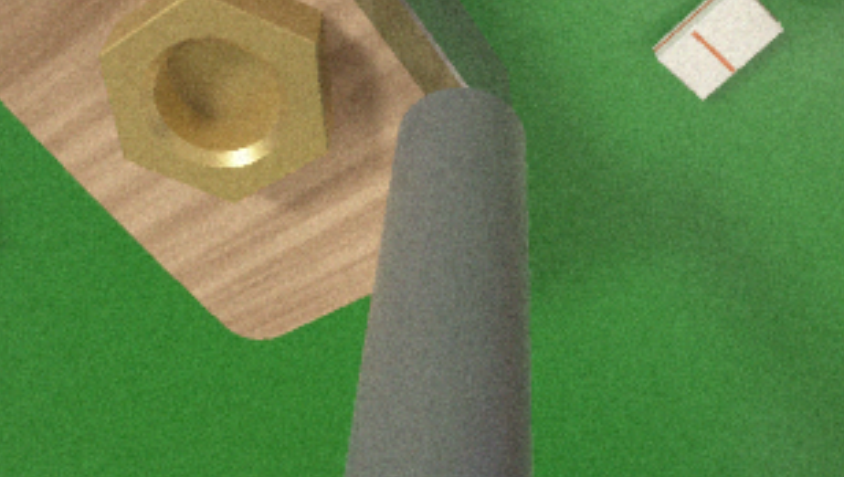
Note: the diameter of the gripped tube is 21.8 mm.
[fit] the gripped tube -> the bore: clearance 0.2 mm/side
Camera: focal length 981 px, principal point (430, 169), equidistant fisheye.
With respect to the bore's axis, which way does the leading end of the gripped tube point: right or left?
Right

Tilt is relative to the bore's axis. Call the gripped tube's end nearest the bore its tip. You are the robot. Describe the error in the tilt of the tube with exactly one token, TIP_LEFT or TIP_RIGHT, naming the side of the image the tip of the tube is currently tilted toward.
TIP_RIGHT
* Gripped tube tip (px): (461, 142)
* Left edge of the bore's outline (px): (151, 96)
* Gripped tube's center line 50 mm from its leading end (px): (446, 363)
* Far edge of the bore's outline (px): (211, 157)
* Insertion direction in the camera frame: [0.00, -0.59, 0.81]
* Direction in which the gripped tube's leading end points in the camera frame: [0.06, -0.59, 0.80]
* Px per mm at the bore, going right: 5.8
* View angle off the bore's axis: 34.4°
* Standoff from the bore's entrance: 3 mm
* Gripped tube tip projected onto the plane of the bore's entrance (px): (461, 134)
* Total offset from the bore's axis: 42 mm
